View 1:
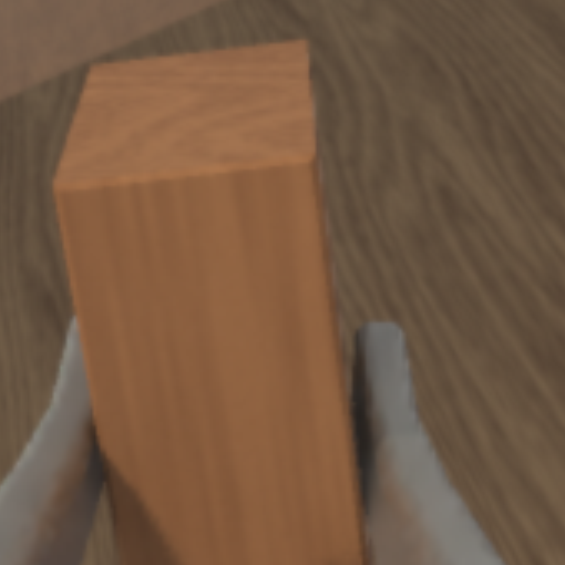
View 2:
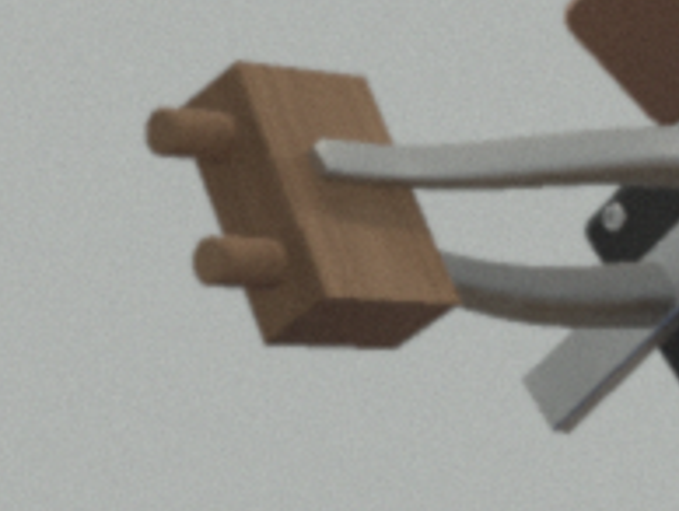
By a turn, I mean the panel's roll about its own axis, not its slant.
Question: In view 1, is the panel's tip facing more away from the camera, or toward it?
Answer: Away

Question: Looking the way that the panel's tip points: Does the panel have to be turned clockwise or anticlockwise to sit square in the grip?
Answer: Clockwise

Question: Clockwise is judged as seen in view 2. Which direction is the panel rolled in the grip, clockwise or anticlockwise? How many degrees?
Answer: Clockwise, 10 deg

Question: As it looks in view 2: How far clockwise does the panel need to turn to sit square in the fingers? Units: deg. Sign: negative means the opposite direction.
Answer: -10

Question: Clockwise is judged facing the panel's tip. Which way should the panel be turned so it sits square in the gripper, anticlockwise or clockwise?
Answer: Anticlockwise
